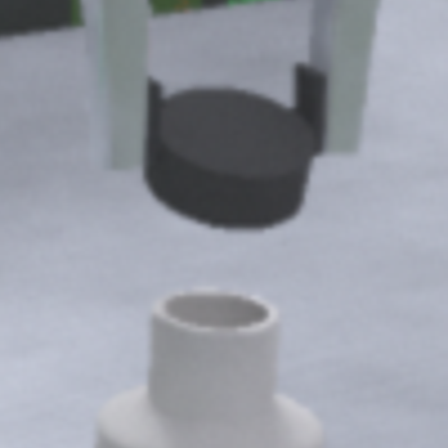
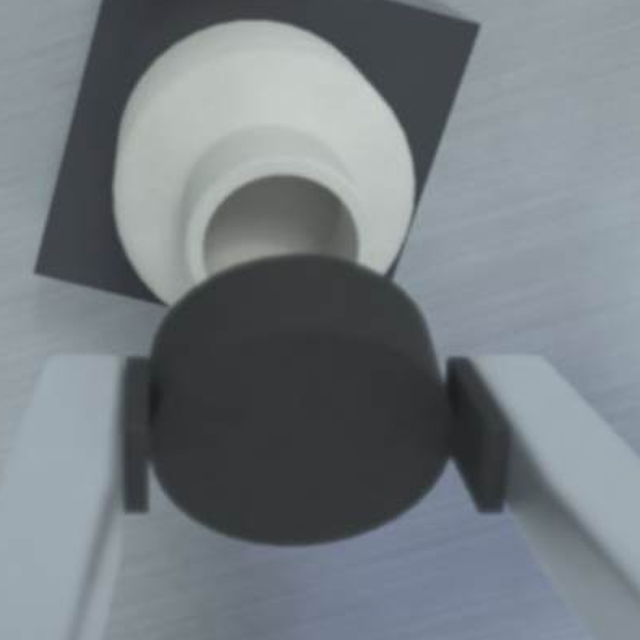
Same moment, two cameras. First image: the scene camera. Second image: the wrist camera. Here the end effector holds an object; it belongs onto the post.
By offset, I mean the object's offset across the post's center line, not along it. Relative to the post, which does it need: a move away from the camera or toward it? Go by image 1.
away
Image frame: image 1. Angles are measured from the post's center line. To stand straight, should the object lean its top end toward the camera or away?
away
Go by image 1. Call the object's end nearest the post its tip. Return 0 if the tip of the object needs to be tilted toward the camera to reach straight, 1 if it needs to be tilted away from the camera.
0
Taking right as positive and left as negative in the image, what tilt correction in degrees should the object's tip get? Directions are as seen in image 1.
7°
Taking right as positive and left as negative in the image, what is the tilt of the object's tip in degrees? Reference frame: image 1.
-7°
